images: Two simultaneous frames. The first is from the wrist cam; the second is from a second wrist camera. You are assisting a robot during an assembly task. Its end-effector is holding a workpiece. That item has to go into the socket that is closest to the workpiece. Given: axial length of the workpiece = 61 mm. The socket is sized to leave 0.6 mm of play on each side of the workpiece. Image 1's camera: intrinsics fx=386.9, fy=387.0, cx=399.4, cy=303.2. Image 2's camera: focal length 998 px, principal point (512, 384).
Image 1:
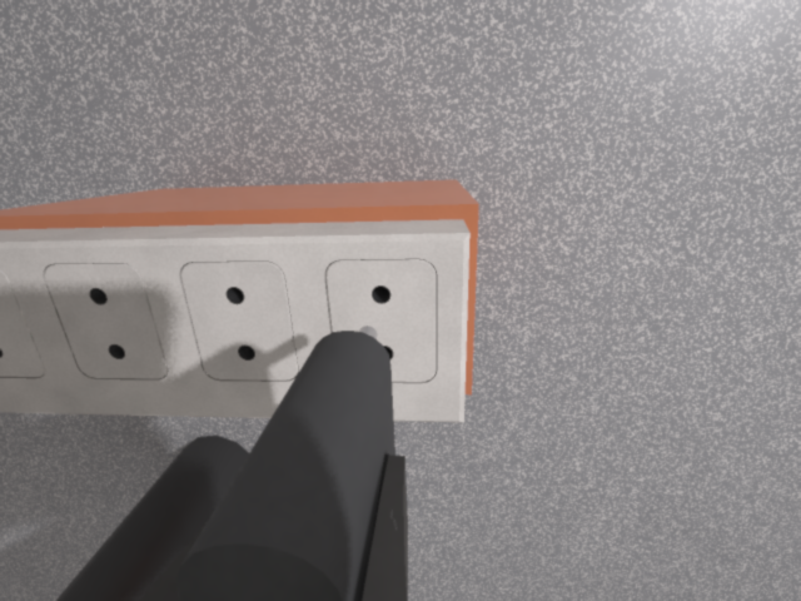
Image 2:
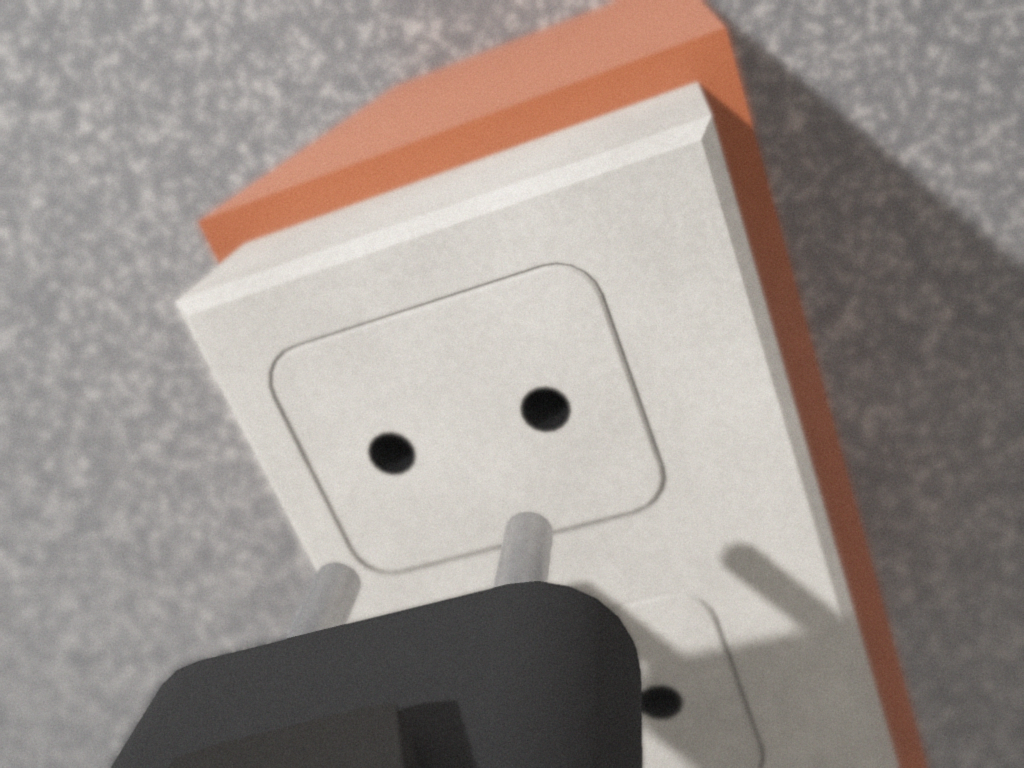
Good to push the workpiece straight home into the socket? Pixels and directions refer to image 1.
Yes. It's lined up and straight, so guide it straight in.
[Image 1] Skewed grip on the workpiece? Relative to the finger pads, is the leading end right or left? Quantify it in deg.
0 degrees
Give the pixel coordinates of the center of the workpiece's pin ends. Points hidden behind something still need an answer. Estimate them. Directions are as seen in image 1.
(370, 370)
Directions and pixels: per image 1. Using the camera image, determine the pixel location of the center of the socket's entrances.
(382, 325)
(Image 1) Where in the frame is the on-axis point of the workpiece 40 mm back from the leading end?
(328, 518)
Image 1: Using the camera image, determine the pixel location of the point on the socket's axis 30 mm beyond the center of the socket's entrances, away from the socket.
(366, 380)
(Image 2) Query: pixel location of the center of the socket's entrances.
(467, 432)
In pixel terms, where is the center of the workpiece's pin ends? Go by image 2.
(432, 554)
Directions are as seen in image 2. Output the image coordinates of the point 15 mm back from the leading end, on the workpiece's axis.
(397, 664)
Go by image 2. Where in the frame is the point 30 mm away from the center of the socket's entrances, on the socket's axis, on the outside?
(416, 591)
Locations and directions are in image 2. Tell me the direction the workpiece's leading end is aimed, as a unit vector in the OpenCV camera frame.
[0.11, -0.42, 0.90]
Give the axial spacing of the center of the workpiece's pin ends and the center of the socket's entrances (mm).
24.7 mm
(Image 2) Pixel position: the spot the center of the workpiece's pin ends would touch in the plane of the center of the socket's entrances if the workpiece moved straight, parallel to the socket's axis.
(471, 430)
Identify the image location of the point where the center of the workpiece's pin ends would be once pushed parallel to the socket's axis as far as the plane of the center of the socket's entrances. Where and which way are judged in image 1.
(383, 326)
